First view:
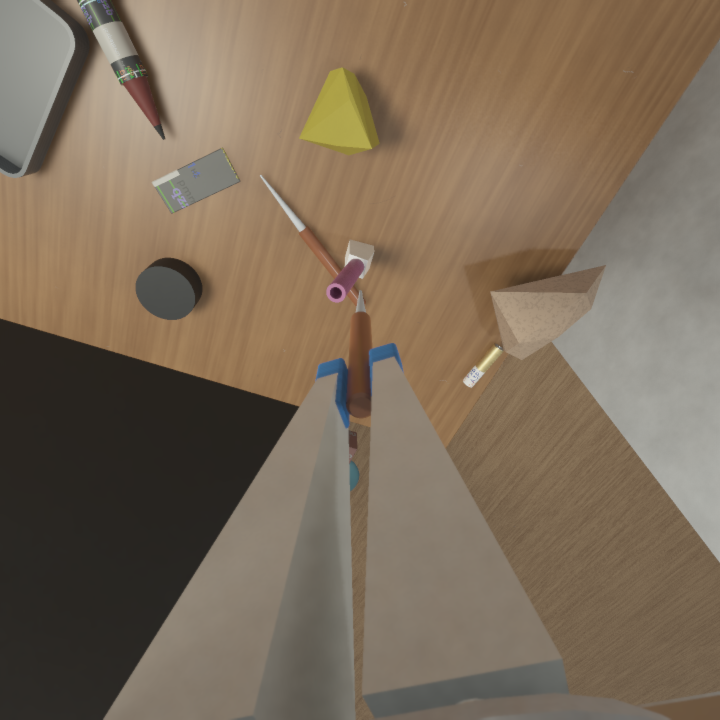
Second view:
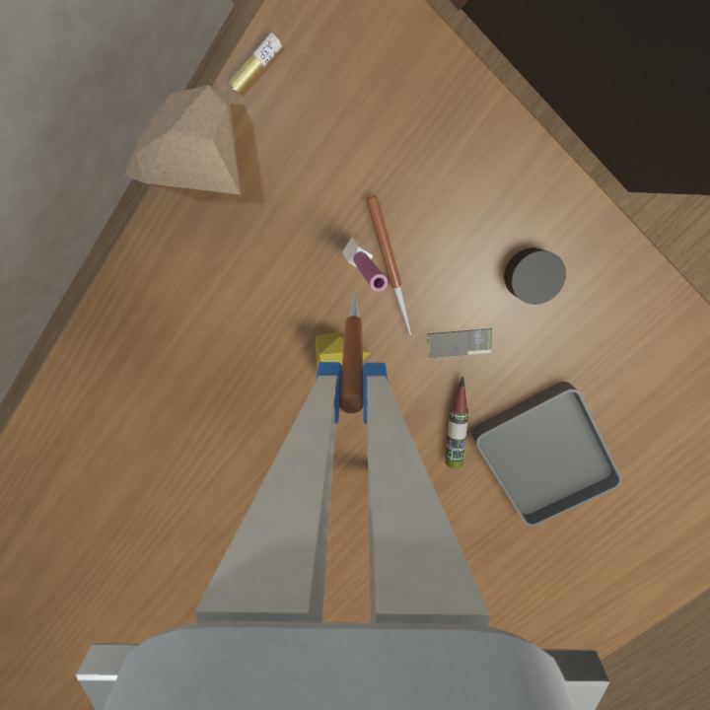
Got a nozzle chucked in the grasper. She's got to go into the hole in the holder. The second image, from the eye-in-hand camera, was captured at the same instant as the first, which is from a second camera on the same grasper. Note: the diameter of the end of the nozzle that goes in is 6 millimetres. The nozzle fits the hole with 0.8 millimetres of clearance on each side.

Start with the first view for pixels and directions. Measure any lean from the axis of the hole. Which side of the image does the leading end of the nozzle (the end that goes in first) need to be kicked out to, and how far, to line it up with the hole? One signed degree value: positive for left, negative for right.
-12.1°
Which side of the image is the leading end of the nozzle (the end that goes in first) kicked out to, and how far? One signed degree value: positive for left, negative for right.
12.1°
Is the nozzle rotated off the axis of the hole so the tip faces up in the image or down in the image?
down
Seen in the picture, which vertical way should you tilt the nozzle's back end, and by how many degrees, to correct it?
Down, 3.2°
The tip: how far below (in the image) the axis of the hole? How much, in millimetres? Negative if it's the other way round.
-6.6
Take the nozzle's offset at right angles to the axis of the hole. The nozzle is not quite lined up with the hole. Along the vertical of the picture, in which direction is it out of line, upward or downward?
Upward
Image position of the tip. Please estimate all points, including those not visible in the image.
(360, 291)
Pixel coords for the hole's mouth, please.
(335, 293)
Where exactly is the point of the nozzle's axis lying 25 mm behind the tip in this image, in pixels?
(360, 305)
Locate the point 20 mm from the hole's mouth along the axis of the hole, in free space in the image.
(326, 305)
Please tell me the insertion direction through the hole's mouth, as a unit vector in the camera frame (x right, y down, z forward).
[0.21, -0.47, 0.86]
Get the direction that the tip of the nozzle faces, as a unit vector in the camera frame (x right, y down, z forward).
[0.00, -0.43, 0.90]
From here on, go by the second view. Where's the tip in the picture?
(354, 292)
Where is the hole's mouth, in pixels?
(378, 283)
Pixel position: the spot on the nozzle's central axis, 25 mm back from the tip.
(354, 308)
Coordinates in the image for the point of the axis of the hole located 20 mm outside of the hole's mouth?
(387, 294)
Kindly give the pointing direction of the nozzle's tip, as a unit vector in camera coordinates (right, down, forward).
[0.01, -0.47, 0.88]
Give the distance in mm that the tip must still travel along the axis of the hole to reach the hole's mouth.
11.7 mm
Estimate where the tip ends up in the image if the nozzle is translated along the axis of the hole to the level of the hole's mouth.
(350, 286)
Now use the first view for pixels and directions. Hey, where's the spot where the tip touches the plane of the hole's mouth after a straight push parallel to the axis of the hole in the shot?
(364, 284)
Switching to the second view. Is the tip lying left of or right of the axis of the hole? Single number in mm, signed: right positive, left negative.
-18.5
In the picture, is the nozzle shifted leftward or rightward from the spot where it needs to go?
It's shifted leftward.
